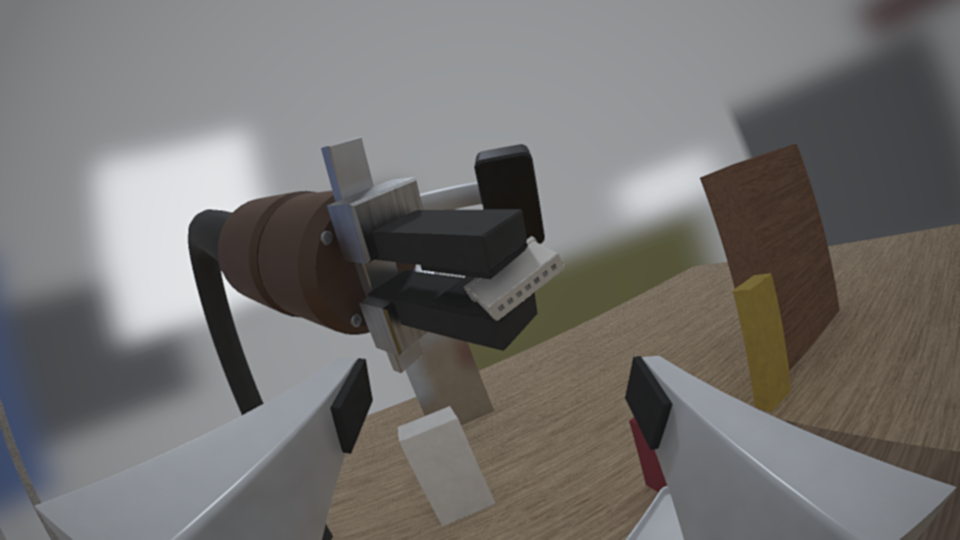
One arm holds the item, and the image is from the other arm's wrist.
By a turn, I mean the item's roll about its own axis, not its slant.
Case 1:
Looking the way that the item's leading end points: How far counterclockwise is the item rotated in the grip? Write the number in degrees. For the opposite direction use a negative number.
-19
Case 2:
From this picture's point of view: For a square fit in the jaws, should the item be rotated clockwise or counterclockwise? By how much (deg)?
Clockwise, 19°
